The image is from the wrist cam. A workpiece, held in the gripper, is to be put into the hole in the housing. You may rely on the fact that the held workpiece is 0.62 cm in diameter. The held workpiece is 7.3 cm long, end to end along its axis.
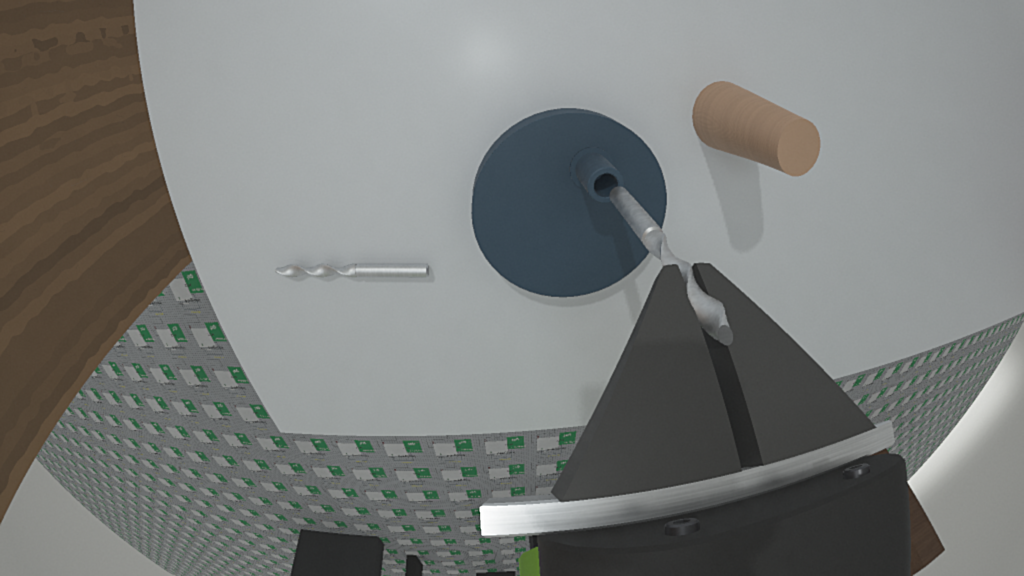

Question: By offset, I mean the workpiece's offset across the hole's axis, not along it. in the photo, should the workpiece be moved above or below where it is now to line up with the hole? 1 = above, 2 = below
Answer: 1
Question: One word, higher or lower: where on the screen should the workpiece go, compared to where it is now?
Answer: higher
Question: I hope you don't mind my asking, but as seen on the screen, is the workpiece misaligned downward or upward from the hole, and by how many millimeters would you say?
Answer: Downward, 3 mm
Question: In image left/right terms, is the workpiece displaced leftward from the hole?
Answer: No
